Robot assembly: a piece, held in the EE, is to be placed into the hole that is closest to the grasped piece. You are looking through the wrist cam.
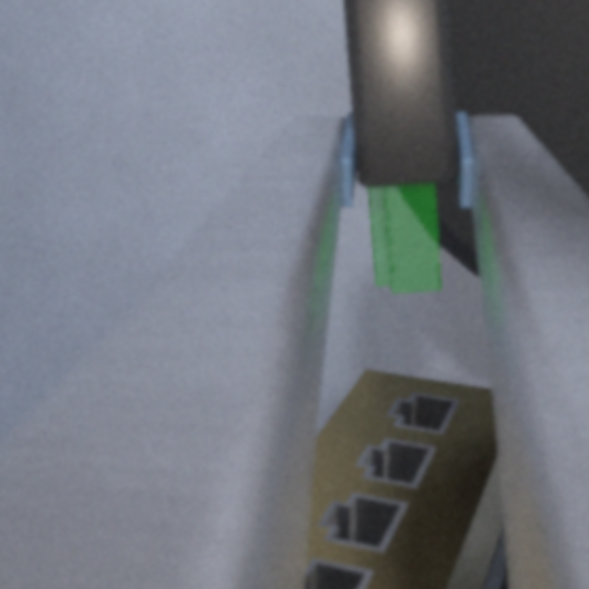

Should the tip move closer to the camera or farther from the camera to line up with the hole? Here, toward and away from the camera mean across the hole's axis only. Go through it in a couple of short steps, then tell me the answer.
Tip at x=416, y=278, hole at x=367, y=521
Gap along the axis ≈ 41.0 mm
Pushed straight in, it lands at x=402, y=527
Its miss has a component of 4.1 px closer to the camera
Scale that way ≈ 3.61 px/mm
Offset = 4.1 / 3.61 = 1.1 mm
Final answer: farther

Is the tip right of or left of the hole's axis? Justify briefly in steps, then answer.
Tip at x=416, y=278, hole at x=367, y=521
Gap along the axis ≈ 41.0 mm
Pushed straight in, it lands at x=402, y=527
Its miss has a component of 35.4 px right
Scale that way ≈ 6.58 px/mm
Offset = 35.4 / 6.58 = 5.4 mm
Final answer: right

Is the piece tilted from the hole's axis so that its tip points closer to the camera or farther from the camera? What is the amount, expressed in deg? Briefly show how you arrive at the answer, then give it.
Tip at x=416, y=278
30 mm back along its center line: x=400, y=60
If it were straight, that would be at x=427, y=61
The difference has a component of 0.8 px farther from the camera
At about 1.11 px/mm, that's 0.8 / 1.11 = 0.7 mm
Its rear end leans asin(0.7 / 30) = 1° that way, so its tip points closer to the camera
Final answer: closer, 1°

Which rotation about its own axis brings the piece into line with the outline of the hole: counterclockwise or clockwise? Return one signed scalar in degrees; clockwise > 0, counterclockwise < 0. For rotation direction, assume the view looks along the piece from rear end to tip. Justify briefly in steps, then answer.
Across its tip, its midline runs from x=384, y=281 to x=448, y=276
Matched to the hole, that would run from x=385, y=278 to x=447, y=279
So it's rolled about 15° counterclockwise
Final answer: 15

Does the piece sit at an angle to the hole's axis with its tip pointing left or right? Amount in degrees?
right, 7°

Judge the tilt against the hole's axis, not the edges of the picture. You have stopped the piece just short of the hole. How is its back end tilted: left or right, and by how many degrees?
Left, 7°
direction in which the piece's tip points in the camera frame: [0.07, 0.98, 0.16]
